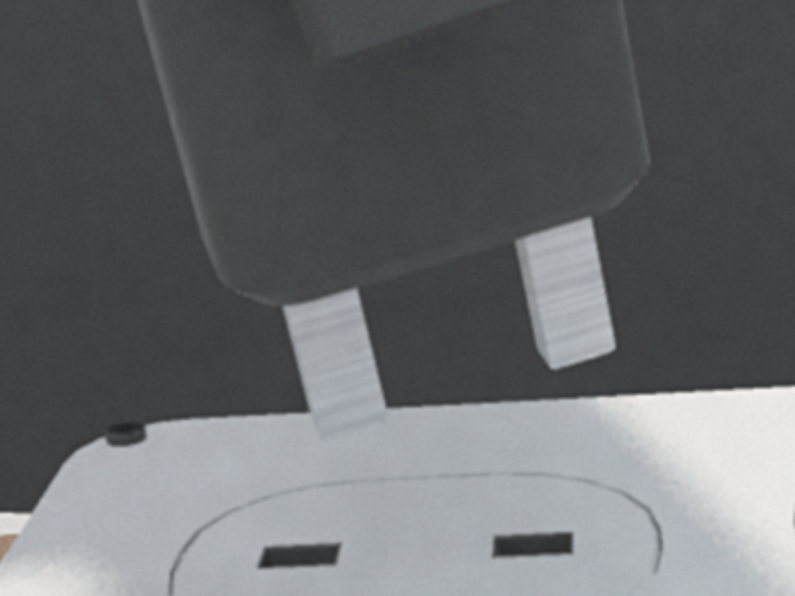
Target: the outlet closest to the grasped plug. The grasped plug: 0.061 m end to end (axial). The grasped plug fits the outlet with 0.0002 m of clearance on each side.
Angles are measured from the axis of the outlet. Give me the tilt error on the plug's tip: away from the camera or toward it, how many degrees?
Away from the camera, 10°

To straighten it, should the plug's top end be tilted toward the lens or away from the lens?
Away from the lens, 10 degrees.

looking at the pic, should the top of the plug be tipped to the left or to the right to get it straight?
right

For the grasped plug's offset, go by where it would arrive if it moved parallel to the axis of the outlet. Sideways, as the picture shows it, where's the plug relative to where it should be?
Too far right

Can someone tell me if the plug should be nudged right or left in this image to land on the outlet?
It should be nudged left.

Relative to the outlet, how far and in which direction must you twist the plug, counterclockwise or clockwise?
Twist it 17° clockwise.

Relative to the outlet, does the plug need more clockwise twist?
Yes.
